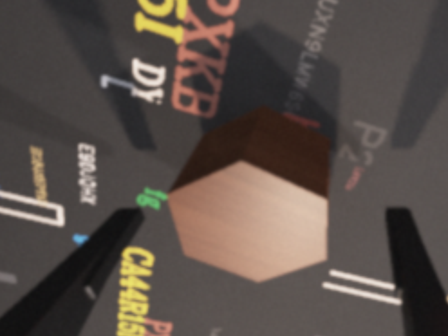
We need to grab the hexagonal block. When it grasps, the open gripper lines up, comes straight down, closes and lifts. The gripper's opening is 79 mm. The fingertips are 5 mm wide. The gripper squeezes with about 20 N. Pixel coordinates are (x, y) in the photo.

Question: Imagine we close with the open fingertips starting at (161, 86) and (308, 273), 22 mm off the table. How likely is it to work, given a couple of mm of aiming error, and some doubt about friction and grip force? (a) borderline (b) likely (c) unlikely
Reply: b
